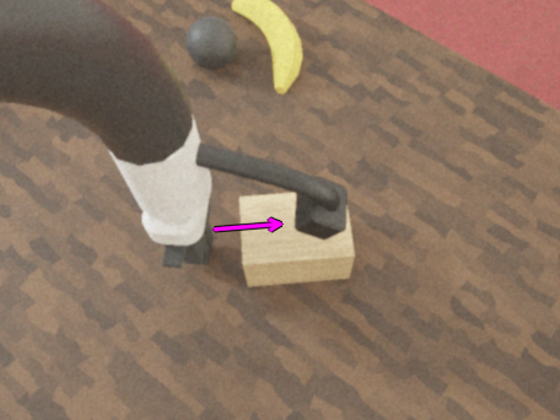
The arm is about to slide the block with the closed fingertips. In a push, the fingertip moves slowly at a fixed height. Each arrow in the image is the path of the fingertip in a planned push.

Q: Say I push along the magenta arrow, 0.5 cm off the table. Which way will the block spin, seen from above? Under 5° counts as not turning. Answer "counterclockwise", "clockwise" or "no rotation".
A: clockwise
